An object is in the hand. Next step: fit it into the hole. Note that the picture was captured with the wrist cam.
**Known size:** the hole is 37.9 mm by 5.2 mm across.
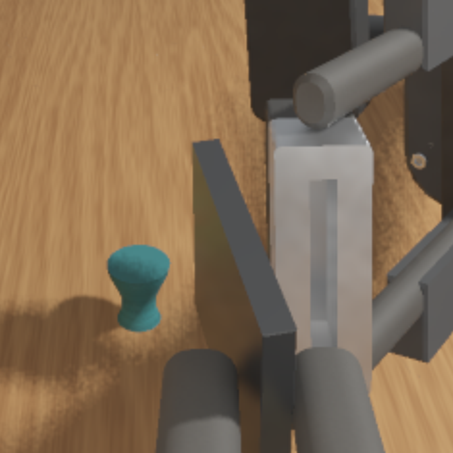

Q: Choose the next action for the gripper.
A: Swing the object's tail end 10.5° to the left and 19.3° nearer to the camera, pivoting on its leading end. Shift the object 21 mm to the right and 16 mm further from the camera. Then push it straight in.

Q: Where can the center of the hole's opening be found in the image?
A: (323, 274)

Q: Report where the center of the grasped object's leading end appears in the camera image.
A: (206, 225)

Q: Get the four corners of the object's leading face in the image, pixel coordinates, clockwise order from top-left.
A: (191, 141), (218, 137), (219, 300), (194, 304)

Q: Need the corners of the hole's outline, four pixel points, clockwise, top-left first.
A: (309, 179), (337, 179), (337, 365), (311, 365)

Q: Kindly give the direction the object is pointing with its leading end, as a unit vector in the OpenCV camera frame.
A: [-0.20, -0.47, 0.86]

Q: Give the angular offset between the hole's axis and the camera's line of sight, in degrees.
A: 25.0°

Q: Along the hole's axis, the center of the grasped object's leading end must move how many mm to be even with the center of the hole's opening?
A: 8 mm

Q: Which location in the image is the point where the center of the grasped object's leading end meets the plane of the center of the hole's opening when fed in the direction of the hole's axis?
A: (206, 209)
